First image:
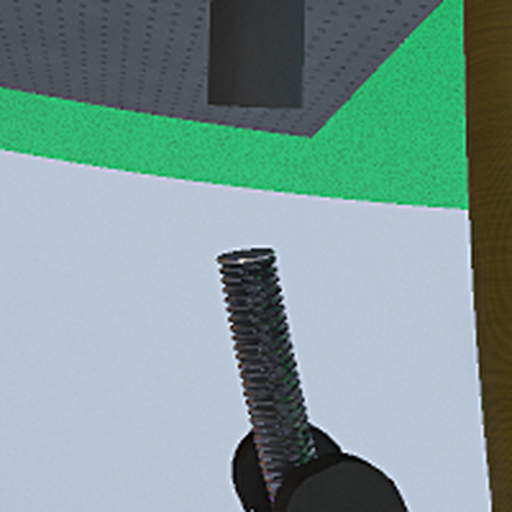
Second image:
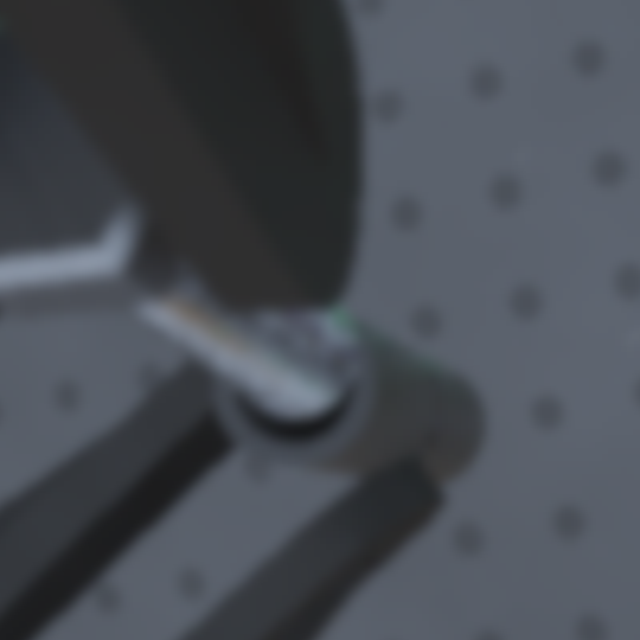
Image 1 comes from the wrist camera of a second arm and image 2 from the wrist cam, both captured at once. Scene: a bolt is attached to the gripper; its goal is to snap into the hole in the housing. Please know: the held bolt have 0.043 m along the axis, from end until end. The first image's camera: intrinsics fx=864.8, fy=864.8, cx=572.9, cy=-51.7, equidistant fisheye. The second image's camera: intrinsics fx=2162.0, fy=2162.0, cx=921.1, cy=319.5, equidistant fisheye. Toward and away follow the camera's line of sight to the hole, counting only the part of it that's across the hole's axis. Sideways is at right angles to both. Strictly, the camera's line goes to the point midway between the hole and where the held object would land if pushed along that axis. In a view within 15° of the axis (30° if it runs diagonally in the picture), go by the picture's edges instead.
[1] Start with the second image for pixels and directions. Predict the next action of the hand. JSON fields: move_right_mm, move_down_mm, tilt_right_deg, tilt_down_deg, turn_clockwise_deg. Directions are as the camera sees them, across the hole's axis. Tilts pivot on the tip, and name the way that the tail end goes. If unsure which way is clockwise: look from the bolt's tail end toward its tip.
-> {"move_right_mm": -5.0, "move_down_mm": 0.4, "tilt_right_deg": 3, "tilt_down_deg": 8, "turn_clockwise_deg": 0}
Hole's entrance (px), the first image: (255, 107)
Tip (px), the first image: (245, 253)
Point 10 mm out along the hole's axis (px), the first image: (254, 189)
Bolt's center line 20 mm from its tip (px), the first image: (274, 400)
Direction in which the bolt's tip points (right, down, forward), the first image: [-0.15, -0.98, 0.15]
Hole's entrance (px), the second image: (293, 381)
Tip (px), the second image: (301, 353)
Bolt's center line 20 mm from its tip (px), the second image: (197, 270)
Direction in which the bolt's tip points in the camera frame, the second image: [0.01, 0.24, 0.97]
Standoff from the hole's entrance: 19 mm
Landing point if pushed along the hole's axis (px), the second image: (361, 377)
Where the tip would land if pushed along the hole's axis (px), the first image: (245, 107)
